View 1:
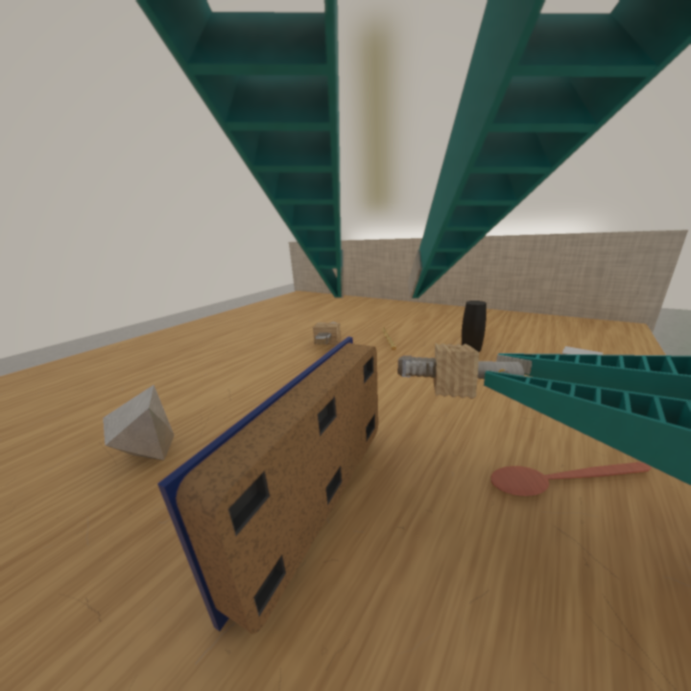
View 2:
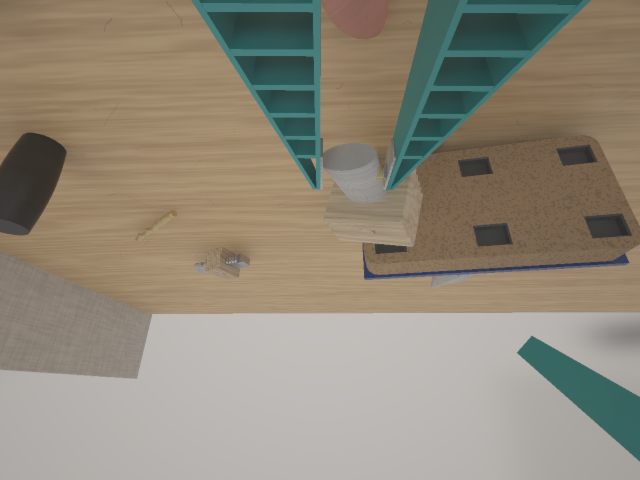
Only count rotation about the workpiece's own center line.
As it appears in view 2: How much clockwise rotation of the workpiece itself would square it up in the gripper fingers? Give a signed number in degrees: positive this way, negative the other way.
-16
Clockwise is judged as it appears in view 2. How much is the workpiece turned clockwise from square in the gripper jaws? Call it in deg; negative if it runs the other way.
16
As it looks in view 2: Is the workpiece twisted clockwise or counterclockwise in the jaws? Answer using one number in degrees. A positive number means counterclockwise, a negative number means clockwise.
-16
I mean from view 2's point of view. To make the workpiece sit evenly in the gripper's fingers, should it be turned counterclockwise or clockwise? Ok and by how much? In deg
Counterclockwise, 16°
